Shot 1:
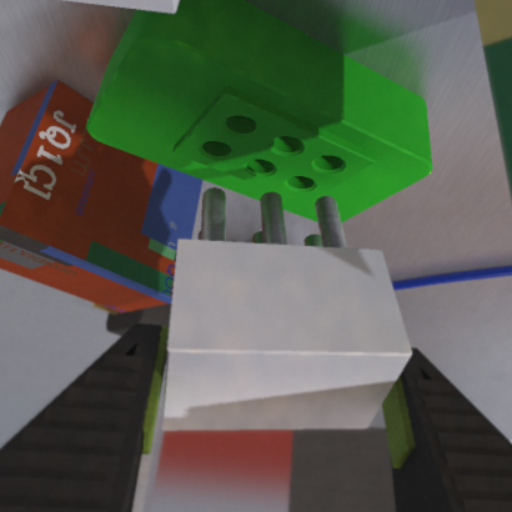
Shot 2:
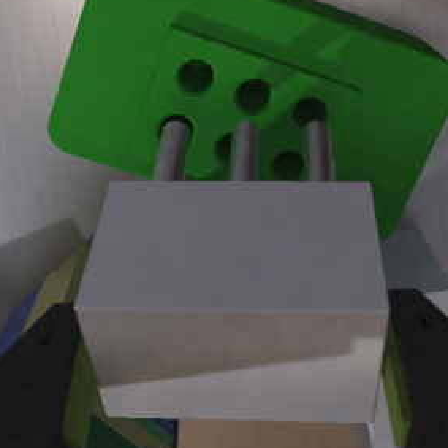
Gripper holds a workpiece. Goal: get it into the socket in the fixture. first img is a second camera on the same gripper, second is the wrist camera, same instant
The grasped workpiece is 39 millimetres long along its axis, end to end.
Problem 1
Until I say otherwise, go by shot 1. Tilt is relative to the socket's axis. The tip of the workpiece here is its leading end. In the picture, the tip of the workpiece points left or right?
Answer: left
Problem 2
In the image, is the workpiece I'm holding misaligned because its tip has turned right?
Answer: No
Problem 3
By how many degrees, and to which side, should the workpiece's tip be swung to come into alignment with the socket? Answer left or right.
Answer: 8 degrees, right
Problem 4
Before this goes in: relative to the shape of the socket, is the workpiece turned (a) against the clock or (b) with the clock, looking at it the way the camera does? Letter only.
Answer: a
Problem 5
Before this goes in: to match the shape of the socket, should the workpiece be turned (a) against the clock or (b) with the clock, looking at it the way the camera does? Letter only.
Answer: b
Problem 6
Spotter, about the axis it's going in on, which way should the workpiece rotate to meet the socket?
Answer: Clockwise
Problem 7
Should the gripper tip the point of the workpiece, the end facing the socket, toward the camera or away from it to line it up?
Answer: Toward the camera
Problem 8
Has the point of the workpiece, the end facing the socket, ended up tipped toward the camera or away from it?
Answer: Away from it
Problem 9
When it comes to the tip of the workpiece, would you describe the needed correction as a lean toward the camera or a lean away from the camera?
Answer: Toward
